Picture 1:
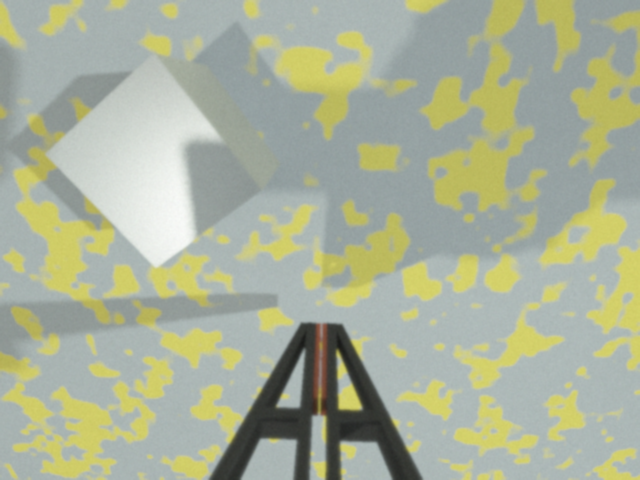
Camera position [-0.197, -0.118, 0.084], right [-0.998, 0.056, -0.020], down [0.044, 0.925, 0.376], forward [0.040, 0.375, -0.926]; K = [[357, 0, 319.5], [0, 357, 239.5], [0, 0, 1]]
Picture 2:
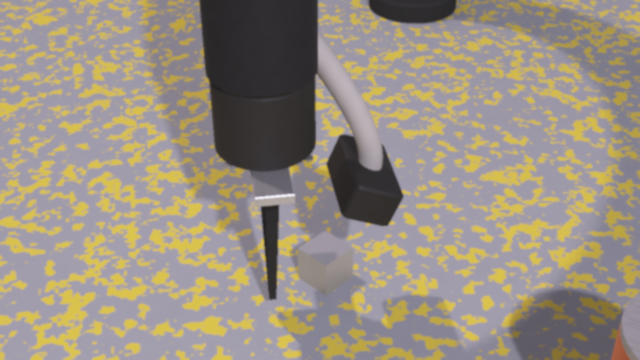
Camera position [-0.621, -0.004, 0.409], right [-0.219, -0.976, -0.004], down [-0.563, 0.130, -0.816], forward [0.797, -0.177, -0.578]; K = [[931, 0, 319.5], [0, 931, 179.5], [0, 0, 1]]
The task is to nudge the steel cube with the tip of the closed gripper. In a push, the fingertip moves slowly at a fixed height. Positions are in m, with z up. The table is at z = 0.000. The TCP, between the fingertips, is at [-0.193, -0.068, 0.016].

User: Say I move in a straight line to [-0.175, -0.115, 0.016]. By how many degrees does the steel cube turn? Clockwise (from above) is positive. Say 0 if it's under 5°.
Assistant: -38

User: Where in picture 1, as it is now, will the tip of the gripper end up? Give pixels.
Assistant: [210, 121]

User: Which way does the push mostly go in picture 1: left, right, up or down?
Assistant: up
